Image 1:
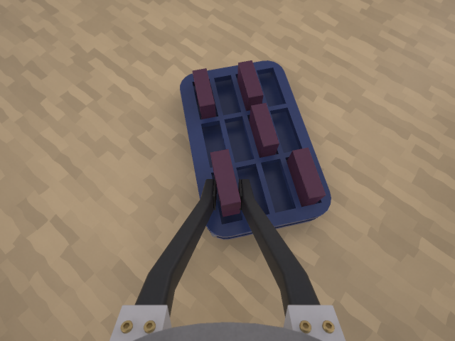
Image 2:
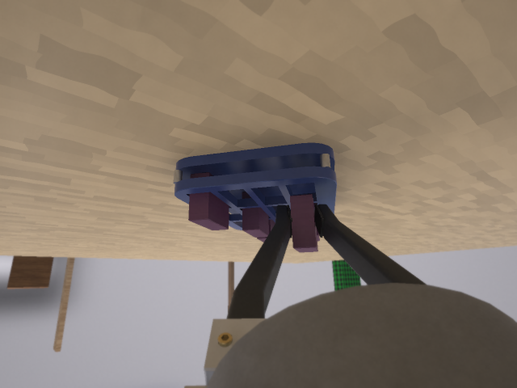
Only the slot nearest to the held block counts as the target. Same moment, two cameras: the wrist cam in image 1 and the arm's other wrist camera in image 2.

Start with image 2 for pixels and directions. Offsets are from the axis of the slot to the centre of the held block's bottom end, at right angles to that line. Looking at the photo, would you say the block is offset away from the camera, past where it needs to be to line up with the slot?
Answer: Yes

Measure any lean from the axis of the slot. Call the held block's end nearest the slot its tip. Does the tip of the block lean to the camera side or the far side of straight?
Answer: It leans to the camera side, by 1.6°.

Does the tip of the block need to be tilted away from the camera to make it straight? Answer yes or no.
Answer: yes

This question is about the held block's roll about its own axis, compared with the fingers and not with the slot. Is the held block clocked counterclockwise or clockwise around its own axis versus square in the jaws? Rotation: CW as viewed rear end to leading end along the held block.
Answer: counterclockwise

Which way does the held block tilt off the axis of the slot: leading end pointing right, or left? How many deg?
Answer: left, 0.3°

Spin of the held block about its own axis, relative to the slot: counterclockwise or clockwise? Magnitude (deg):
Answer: clockwise, 0.3°
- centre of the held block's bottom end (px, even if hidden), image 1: (226, 190)
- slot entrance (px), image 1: (226, 195)
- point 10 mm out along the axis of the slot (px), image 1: (226, 191)
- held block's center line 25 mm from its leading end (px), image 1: (225, 178)
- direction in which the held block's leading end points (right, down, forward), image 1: [0.02, 0.39, 0.92]
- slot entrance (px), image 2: (302, 194)
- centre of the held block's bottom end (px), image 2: (303, 202)
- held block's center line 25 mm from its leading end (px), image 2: (306, 243)
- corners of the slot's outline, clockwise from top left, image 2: (285, 185), (314, 182), (317, 201), (293, 203)
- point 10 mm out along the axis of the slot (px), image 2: (303, 210)
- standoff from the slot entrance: 4.4 mm
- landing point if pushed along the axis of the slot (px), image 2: (302, 195)
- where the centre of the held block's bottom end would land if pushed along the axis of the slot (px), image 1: (226, 192)
